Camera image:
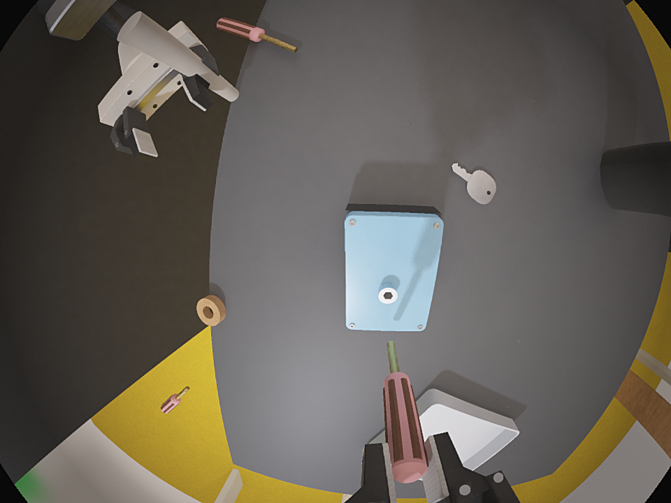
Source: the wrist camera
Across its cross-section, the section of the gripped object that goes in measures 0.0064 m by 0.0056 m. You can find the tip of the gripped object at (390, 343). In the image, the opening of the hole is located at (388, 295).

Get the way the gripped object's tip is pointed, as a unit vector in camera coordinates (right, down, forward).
[0.12, -0.14, 0.98]
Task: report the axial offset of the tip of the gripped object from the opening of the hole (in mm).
8.8
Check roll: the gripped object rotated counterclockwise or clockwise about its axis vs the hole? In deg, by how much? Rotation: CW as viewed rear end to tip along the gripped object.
Unclear from this view: probably between 6° clockwise and 28° counterclockwise. A closer look or another angle would help.
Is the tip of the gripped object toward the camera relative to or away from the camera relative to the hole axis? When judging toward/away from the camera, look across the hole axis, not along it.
Away
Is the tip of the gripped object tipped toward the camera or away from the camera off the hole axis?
Away
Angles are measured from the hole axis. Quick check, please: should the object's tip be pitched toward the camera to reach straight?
Yes
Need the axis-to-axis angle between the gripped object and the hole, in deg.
17
